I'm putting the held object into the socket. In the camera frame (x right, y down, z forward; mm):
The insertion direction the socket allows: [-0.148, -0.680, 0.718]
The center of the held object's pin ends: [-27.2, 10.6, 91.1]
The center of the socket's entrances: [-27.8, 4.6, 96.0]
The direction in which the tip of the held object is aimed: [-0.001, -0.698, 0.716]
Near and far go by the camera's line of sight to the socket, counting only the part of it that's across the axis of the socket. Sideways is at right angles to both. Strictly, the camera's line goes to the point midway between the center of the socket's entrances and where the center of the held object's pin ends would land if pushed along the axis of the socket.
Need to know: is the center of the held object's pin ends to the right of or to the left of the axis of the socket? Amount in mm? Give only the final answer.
left, 0.3 mm

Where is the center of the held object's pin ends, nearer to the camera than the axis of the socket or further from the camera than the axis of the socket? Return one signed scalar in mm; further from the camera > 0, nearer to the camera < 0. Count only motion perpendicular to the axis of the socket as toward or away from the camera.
1.1

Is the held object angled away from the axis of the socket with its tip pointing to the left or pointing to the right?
right

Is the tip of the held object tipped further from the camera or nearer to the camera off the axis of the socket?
nearer
